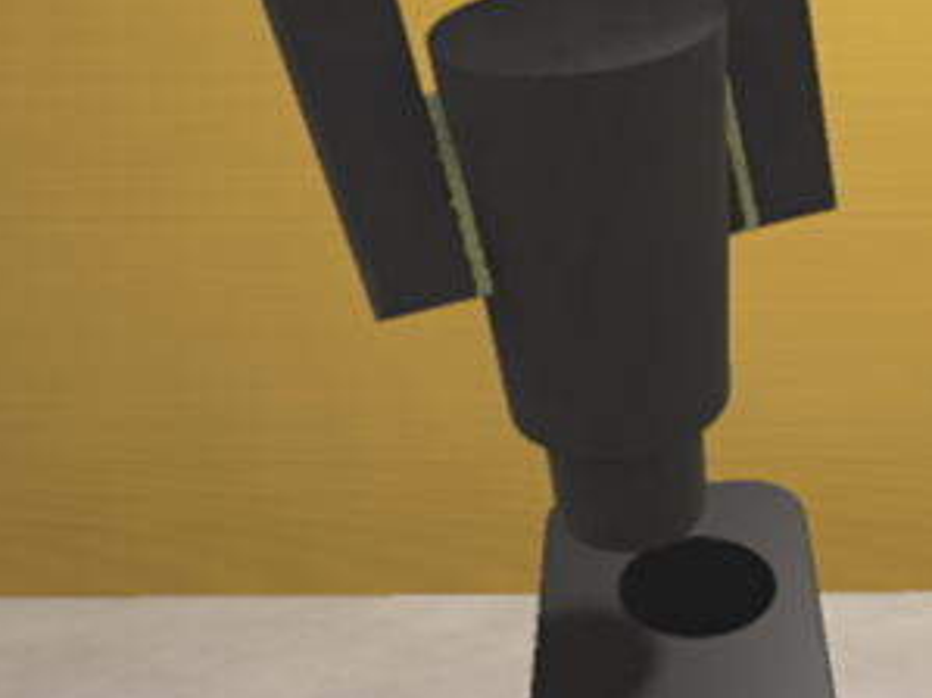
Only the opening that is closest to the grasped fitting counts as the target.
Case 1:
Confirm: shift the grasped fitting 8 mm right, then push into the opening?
Not yet. Tilt the grasped fitting's rear end 2° right, pivoting on its leading end. Then make that move, and guide it straight in.
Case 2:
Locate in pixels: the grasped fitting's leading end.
(632,506)
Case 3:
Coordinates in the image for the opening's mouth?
(697,585)
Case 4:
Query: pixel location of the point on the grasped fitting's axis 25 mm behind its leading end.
(610,322)
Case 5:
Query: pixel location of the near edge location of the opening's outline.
(700,638)
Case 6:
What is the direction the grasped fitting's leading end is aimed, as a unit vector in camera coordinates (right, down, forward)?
[0.07, 0.74, 0.67]
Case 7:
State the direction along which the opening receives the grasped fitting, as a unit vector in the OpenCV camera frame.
[0.03, 0.75, 0.66]
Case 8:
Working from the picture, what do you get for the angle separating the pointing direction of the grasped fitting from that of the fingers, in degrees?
27
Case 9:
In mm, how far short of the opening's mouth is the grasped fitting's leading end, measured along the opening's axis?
13 mm
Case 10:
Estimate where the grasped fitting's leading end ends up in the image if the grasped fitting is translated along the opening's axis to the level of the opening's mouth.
(637,589)
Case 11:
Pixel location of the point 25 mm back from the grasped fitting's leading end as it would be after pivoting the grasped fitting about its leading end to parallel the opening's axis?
(620,320)
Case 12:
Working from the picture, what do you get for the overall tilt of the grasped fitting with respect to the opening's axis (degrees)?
3
